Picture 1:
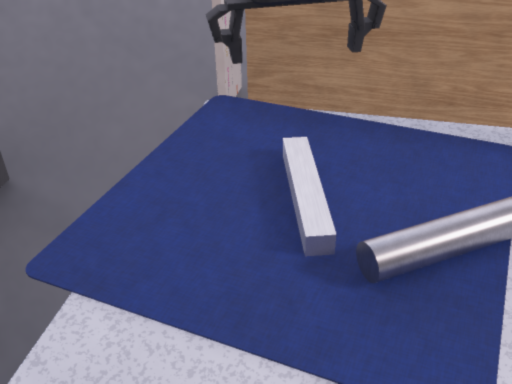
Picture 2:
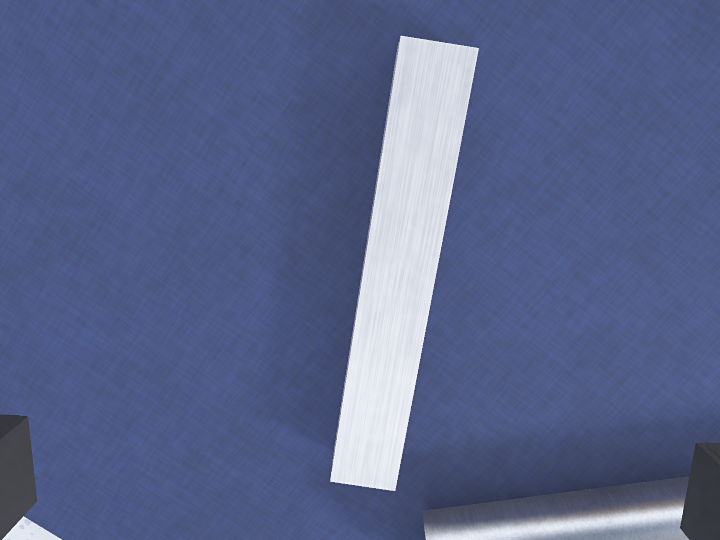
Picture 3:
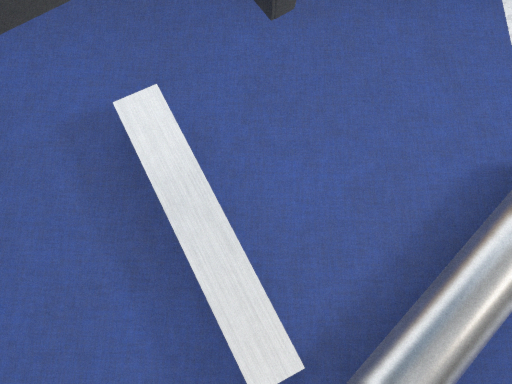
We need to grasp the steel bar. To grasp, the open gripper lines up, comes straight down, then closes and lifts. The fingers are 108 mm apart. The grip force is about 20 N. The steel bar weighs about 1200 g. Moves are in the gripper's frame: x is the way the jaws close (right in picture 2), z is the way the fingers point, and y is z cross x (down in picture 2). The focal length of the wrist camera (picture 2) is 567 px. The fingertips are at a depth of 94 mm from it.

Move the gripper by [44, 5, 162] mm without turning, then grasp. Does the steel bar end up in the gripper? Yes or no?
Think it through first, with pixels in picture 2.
Open fingertips: [343, 272] and [586, 281]
Their height above the table: 10 mm
Way in: clear.
The fingers overlap it by 16 mm from their tips.
Width at the pads: 29 mm
Once gripped, the pads press on it head-on.
Weight: about 1200 g
Center of mass: [396, 277], 1 mm horizontally from the middle of where it's gripped
The pads can hold that.
Answer: Yes
